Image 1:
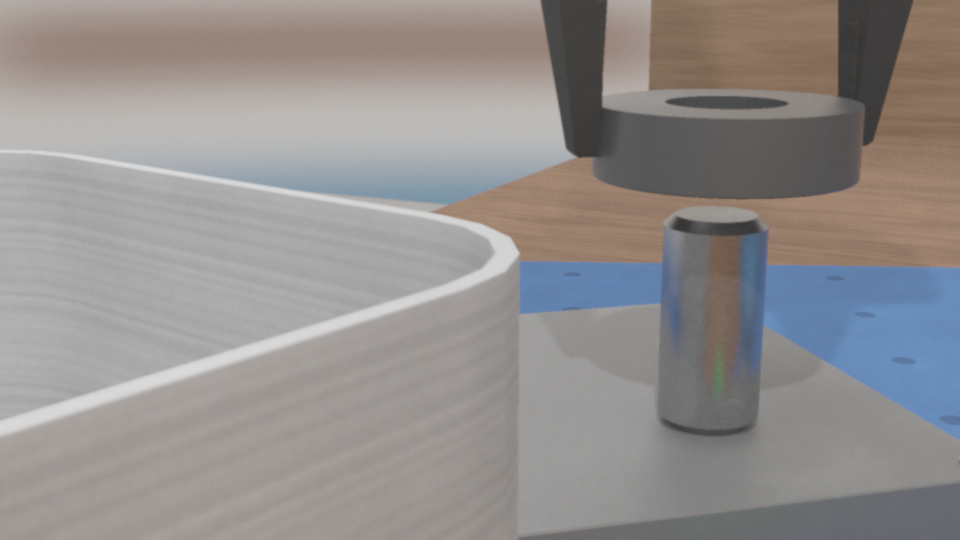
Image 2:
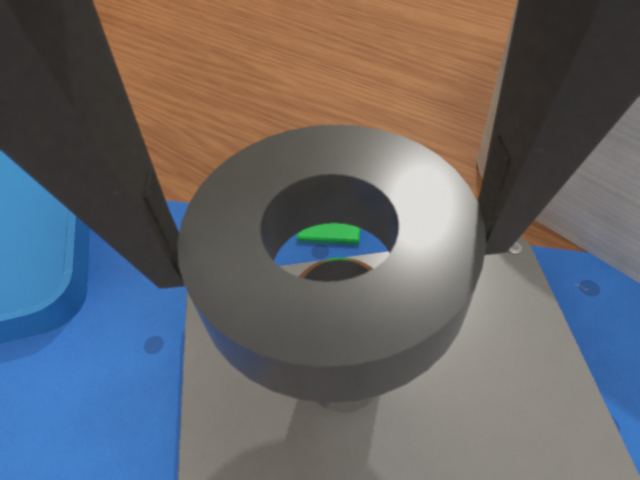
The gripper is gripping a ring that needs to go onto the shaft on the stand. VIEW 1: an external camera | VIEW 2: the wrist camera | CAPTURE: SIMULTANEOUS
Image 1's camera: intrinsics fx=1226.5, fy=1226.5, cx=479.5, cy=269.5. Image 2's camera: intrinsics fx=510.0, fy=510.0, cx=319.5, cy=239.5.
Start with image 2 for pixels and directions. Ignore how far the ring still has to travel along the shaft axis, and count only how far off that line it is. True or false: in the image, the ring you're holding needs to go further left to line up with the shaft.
False
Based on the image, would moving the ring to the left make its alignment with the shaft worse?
Yes
